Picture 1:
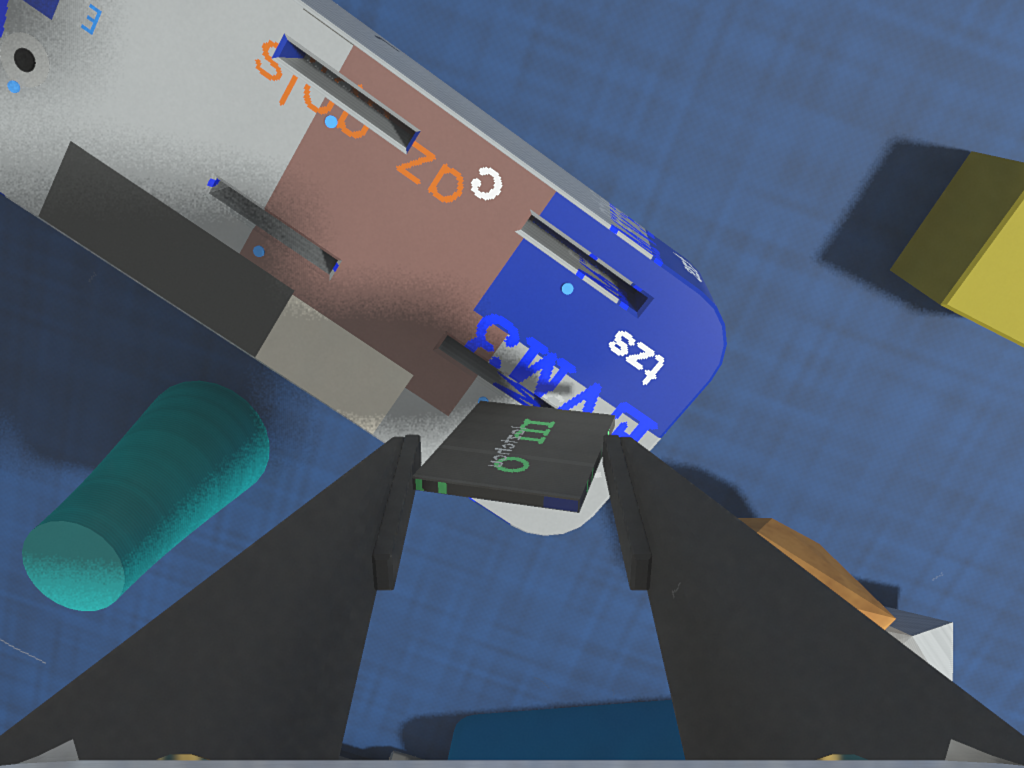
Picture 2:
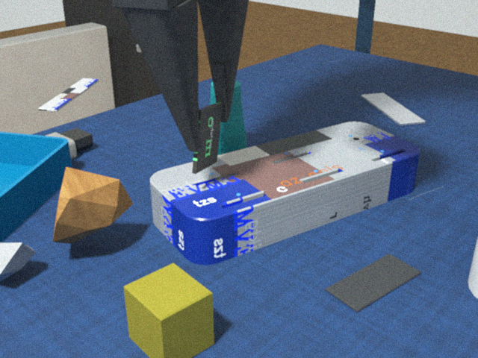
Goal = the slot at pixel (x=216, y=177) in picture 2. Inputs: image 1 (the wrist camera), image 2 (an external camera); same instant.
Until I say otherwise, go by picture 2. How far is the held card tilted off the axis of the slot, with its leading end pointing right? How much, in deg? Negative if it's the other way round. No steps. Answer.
-6

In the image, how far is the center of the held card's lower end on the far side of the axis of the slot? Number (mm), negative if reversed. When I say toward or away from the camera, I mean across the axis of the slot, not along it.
-7.8

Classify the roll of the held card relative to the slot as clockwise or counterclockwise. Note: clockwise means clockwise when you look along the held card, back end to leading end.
Counterclockwise

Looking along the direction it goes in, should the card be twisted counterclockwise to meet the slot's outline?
No.

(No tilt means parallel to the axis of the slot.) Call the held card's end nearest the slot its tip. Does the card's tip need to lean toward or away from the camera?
It needs to lean away from the camera.

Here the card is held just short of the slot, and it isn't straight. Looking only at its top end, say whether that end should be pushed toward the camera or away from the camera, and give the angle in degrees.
Toward the camera, 8°
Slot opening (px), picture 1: [498, 381]
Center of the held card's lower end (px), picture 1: [546, 412]
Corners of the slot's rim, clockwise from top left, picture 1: [446, 336], [558, 411], [548, 424], [437, 349]
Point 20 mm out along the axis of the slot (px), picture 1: [484, 425]
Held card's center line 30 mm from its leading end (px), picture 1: [497, 488]
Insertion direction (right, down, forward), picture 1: [0.10, -0.37, 0.93]
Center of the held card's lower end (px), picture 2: [204, 167]
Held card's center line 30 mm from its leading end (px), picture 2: [210, 109]
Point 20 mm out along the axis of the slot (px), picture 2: [215, 143]
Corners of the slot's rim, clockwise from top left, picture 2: [193, 182], [235, 171], [238, 173], [196, 185]
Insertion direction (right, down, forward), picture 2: [0.00, 0.89, 0.45]
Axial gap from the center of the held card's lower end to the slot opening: 9.9 mm
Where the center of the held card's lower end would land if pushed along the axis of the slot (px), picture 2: [205, 185]
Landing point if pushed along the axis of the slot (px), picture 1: [549, 391]

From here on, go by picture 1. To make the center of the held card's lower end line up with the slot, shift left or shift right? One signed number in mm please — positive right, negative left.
-9.7
